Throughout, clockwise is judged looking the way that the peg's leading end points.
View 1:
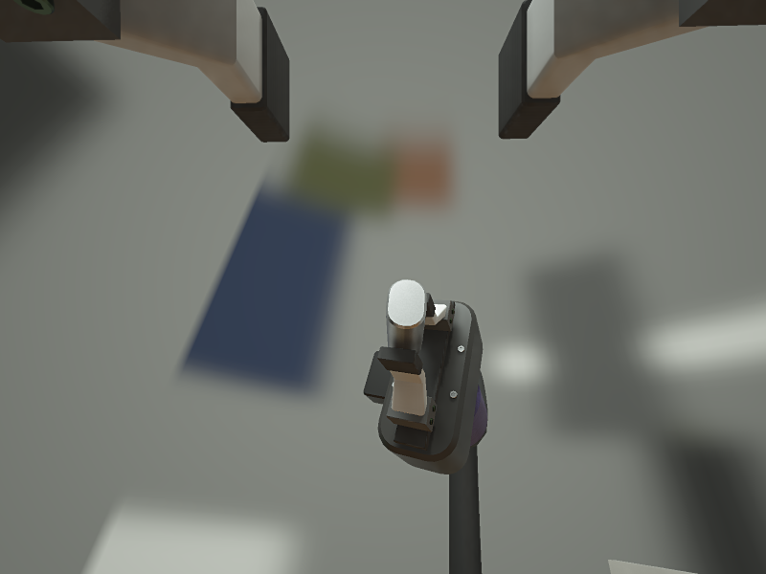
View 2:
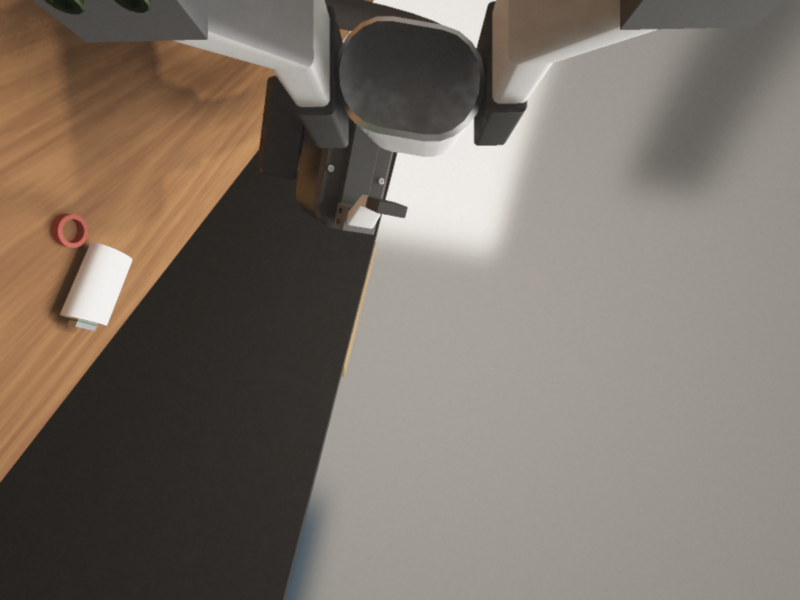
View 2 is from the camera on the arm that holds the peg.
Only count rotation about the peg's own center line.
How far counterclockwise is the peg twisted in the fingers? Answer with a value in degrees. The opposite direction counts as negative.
-10

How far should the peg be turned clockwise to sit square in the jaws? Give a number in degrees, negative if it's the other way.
-10
